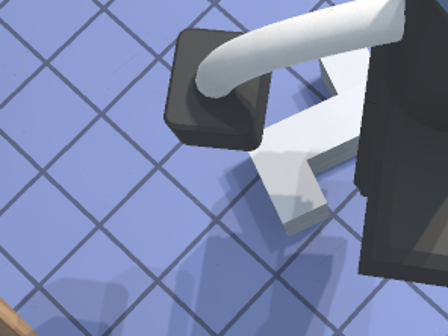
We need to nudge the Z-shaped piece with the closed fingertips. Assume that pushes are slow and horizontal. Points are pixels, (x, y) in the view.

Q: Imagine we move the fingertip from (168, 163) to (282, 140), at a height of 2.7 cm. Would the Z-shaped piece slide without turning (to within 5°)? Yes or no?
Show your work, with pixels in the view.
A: In the view, it goes mostly right.
The center of mass is at (324, 136). Projected to the push's height, it's at (323, 131).
The push's line passes through the center of mass.
Pushing right, through the center of mass, slides it with almost no turn.
Answer: Yes
